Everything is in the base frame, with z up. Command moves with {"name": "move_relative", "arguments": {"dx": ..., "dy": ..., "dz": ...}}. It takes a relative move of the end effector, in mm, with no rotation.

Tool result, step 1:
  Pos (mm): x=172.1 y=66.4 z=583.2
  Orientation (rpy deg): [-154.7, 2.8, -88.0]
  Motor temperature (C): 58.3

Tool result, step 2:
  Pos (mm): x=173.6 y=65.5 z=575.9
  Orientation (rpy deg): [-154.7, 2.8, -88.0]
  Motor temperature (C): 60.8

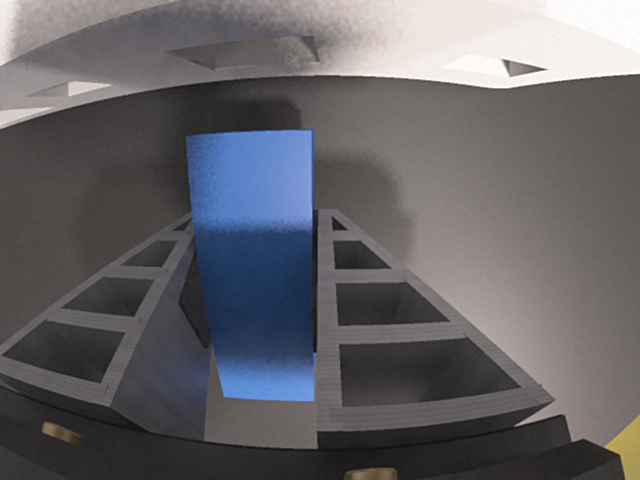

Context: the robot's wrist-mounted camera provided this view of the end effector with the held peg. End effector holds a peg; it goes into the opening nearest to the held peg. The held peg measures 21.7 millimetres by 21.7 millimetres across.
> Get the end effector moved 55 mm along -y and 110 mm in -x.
{"name": "move_relative", "arguments": {"dx": -110.0, "dy": -55.0, "dz": 0.0}}
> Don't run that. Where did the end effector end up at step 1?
x=172.1 y=66.4 z=583.2
